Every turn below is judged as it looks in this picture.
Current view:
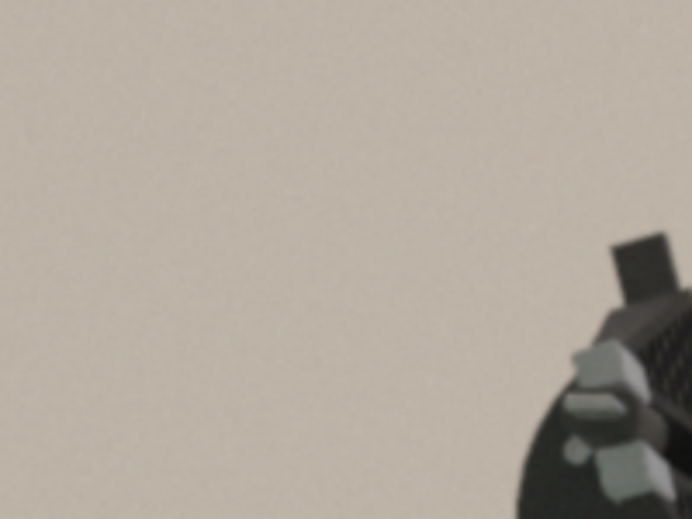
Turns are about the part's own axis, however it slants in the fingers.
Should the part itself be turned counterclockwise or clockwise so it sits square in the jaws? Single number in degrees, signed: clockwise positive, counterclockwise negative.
-18.1
